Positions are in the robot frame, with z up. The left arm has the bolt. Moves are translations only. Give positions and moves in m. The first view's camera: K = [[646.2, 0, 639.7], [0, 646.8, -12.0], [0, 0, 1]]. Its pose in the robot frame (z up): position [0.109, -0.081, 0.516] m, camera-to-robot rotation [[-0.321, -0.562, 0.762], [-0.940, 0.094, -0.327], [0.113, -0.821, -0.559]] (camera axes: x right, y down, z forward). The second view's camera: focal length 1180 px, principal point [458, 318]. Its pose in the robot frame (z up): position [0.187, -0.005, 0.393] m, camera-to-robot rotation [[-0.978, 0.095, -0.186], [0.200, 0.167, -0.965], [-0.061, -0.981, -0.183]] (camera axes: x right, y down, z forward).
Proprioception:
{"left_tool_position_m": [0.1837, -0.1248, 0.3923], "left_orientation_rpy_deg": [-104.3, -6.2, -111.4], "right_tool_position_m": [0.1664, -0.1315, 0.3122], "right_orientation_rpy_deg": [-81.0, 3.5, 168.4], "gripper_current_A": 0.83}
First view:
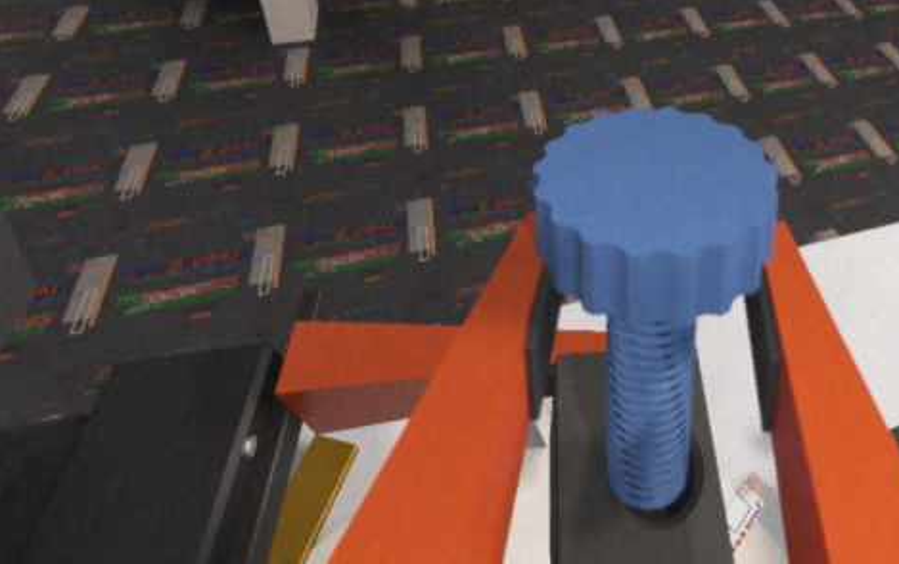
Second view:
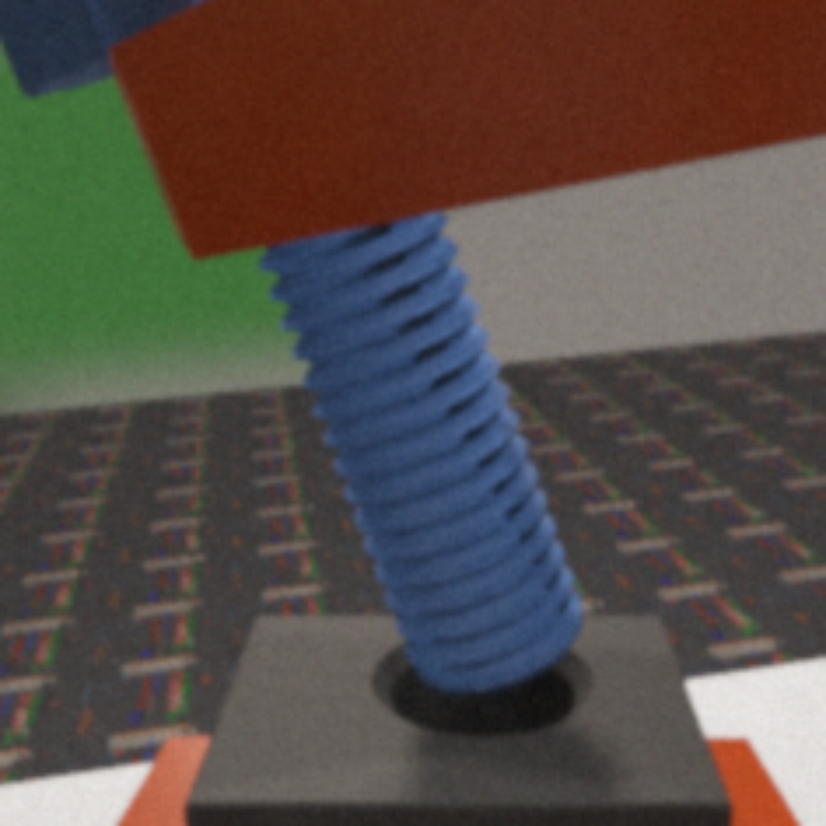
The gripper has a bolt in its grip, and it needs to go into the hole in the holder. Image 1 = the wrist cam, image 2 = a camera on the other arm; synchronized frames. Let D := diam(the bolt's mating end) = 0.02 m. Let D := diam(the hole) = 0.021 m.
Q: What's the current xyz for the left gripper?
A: [0.1837, -0.1248, 0.3923]

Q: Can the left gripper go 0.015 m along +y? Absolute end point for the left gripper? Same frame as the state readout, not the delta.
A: [0.1837, -0.1098, 0.3923]

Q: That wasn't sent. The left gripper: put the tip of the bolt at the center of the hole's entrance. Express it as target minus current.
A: [0.0015, -0.0032, -0.0053]
